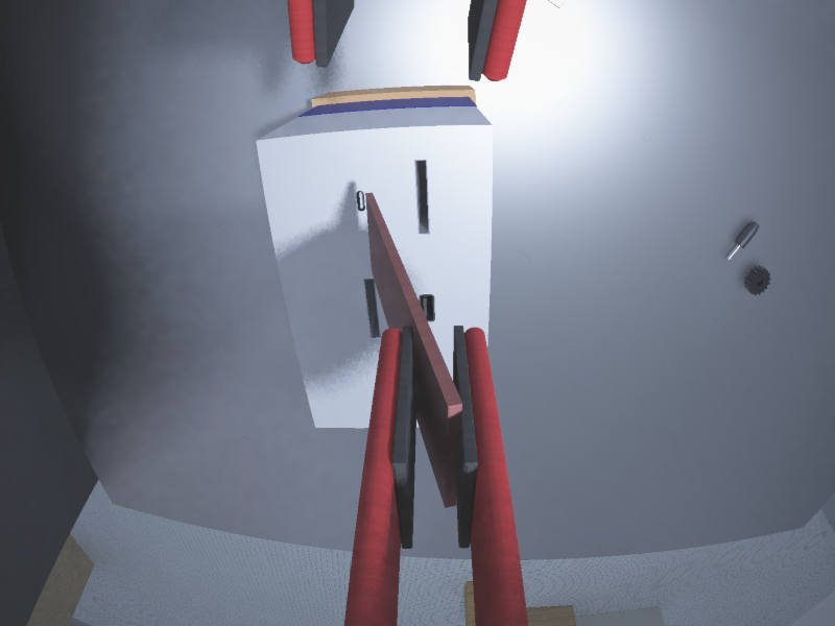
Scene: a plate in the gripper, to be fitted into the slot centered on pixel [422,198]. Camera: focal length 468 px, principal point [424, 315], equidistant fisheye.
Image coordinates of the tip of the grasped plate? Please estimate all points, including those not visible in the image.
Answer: [371, 232]

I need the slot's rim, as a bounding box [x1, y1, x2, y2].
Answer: [415, 160, 428, 234]

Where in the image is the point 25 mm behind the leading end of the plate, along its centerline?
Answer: [383, 266]

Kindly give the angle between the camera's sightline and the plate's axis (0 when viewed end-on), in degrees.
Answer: 25.0°

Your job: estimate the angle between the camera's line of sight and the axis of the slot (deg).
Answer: 17.6°

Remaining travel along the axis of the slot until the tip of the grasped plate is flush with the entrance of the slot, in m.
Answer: 0.0315 m

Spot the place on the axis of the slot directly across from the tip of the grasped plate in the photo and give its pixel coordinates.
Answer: [421, 226]

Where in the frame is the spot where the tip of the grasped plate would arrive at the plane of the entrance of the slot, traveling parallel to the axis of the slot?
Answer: [380, 203]

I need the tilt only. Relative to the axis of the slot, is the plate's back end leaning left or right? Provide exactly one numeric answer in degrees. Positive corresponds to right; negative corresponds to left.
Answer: 14.2

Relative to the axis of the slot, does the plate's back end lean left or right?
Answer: right

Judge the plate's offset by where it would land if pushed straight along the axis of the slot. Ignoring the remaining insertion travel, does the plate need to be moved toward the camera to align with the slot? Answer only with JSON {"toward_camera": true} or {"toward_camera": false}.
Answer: {"toward_camera": true}

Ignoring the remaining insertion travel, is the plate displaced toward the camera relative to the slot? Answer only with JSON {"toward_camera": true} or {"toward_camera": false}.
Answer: {"toward_camera": false}

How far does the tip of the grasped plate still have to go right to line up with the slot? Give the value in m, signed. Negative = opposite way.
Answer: 0.0160

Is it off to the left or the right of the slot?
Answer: left

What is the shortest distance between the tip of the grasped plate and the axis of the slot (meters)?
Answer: 0.0169 m

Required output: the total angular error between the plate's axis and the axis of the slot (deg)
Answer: 14.2°
